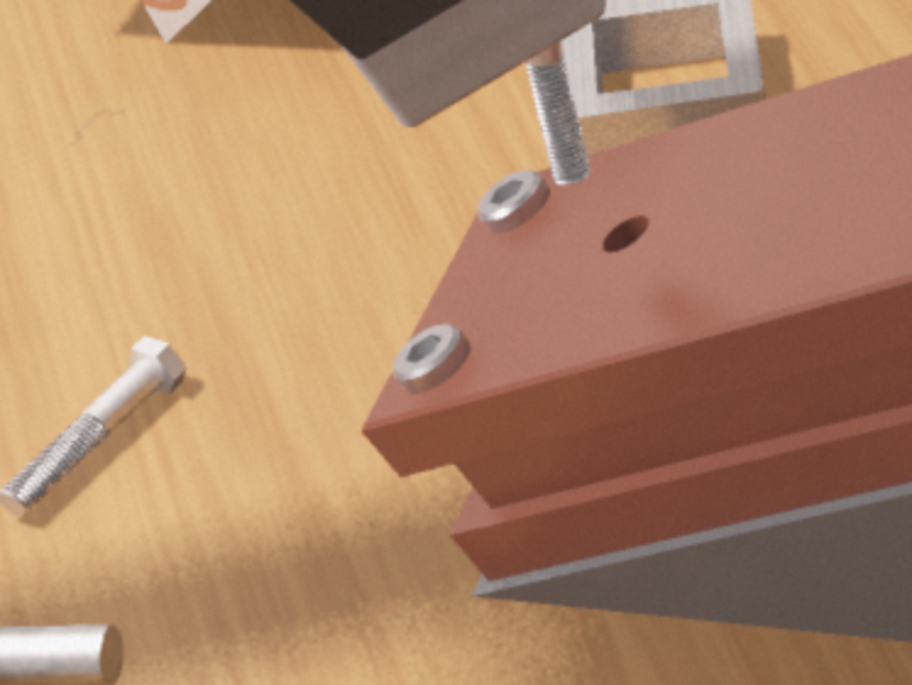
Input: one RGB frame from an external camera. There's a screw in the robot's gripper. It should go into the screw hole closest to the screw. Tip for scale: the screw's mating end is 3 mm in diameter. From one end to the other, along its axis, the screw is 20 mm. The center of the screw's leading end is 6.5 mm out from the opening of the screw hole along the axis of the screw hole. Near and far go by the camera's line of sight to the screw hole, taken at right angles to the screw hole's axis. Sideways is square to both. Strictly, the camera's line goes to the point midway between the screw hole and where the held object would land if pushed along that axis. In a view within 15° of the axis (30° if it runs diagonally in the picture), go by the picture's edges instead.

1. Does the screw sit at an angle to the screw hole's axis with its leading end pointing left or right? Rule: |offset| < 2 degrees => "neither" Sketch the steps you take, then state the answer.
Leading end at [572, 176]
10 mm back along its center line: [546, 64]
If it were straight, that would be at [501, 79]
The difference has a component of 45.2 px right
At about 13.13 px/mm, that's 45.2 / 13.13 = 3.4 mm
Its back end leans asin(3.4 / 10) = 20° that way, so its leading end points left
Final answer: Left
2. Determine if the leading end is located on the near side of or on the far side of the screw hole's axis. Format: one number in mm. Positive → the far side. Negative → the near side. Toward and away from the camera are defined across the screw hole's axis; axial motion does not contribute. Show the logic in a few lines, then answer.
Leading end at [572, 176], screw hole at [625, 234]
Gap along the axis ≈ 6.5 mm
Pushed straight in, it lands at [616, 236]
Its miss has a component of 3.0 px to the far side
Scale that way ≈ 5.51 px/mm
Offset = 3.0 / 5.51 = 0.5 mm
Final answer: 0.5
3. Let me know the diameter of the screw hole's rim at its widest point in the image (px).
55
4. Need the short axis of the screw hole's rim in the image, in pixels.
24
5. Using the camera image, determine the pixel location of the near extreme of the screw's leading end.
[577, 184]
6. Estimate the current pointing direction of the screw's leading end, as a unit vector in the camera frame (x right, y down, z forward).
[0.09, 0.83, 0.56]
